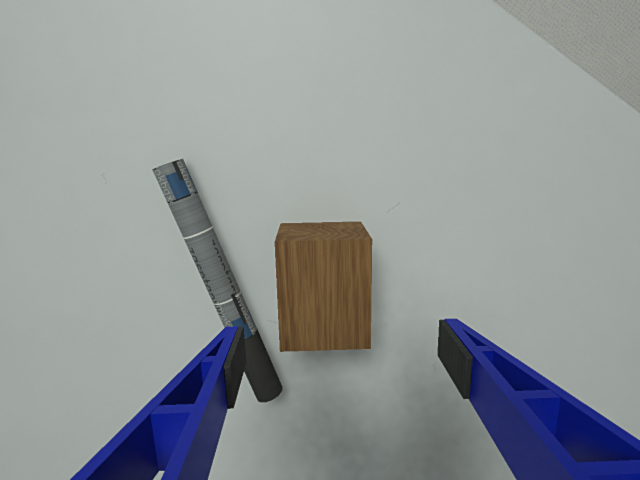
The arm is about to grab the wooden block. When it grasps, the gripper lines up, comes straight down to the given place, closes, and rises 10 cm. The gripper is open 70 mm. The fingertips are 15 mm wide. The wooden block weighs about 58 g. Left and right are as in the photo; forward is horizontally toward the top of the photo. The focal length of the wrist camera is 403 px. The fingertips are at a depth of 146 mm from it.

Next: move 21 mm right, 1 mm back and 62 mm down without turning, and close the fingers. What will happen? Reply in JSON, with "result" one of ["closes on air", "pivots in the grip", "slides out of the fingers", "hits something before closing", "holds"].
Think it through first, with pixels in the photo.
Open fingertips: (304, 285) and (440, 281)
Their height above the table: 21 mm
Way in: a finger hits the wooden block at (301, 313).
Answer: {"result": "hits something before closing"}

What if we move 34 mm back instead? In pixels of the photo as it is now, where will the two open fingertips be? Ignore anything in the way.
(249, 424) and (431, 417)

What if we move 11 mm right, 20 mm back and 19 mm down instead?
(279, 364) and (445, 358)
